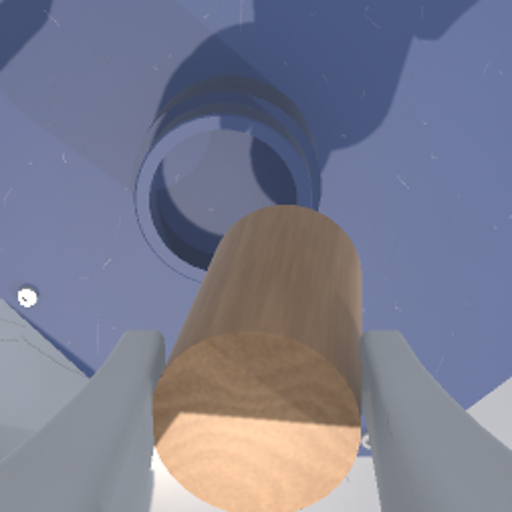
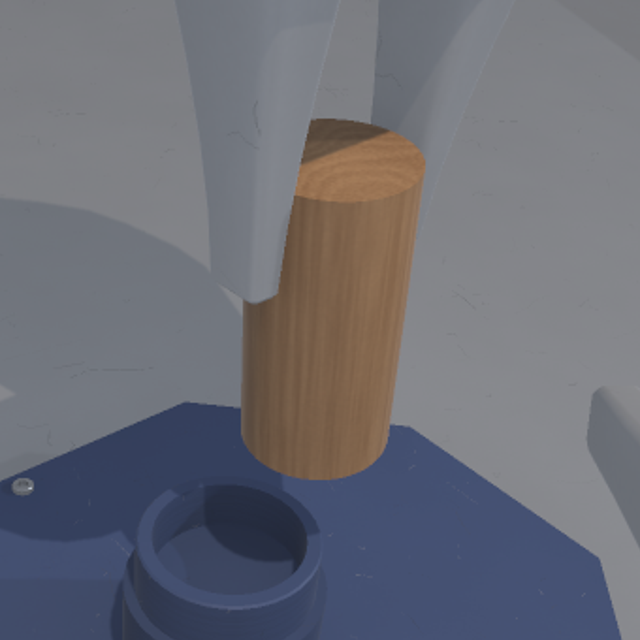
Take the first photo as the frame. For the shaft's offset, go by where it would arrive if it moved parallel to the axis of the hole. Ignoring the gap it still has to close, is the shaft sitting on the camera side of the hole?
No
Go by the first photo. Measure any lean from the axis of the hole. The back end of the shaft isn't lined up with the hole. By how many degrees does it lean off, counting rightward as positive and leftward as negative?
-4.6°
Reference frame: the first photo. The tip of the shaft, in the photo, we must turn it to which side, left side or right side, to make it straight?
left
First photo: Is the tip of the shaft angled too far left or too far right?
Too far right
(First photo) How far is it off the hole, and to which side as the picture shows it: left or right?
12 mm to the right
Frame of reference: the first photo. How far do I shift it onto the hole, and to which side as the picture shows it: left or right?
12 mm to the left
